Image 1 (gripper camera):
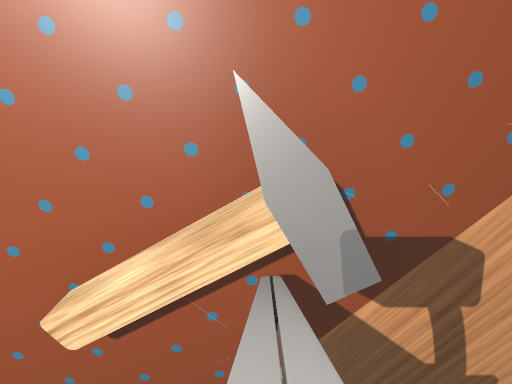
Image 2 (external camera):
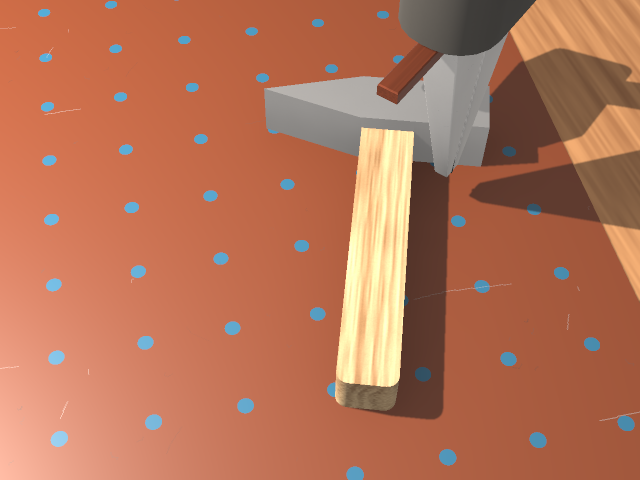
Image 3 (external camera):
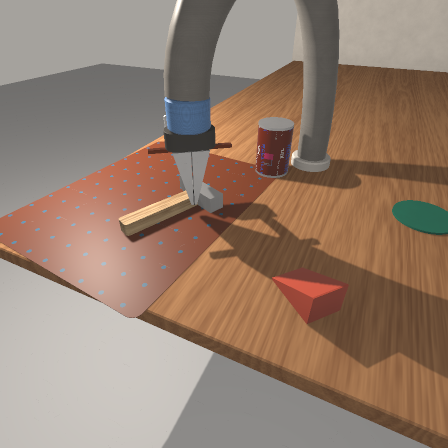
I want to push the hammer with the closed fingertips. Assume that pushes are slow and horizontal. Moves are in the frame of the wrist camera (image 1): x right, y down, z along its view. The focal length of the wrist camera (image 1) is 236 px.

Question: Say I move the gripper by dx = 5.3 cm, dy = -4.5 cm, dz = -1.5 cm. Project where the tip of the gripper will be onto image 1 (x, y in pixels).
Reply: (381, 198)

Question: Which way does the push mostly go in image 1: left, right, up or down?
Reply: right

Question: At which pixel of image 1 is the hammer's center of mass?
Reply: (295, 213)

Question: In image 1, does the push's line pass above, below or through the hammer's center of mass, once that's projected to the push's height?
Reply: Below it

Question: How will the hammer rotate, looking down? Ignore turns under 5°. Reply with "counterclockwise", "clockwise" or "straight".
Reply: counterclockwise
